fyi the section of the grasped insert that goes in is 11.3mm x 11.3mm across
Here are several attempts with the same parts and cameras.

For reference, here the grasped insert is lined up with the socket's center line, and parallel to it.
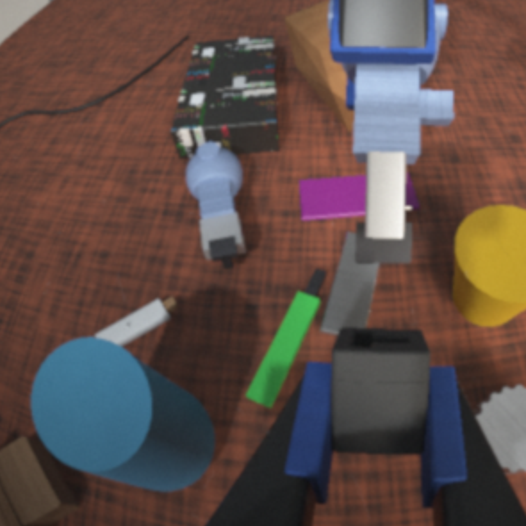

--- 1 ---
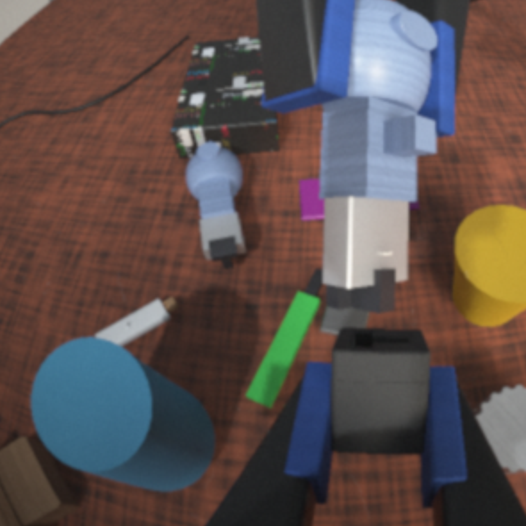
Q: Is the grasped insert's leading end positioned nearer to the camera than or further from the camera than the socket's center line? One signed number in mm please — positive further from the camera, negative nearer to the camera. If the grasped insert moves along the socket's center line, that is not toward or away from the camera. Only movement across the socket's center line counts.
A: -4.6
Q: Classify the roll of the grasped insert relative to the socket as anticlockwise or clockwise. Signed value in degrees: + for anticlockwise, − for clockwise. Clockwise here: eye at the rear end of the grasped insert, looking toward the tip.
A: -42
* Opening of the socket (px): (381, 339)
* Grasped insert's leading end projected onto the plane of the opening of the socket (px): (365, 344)
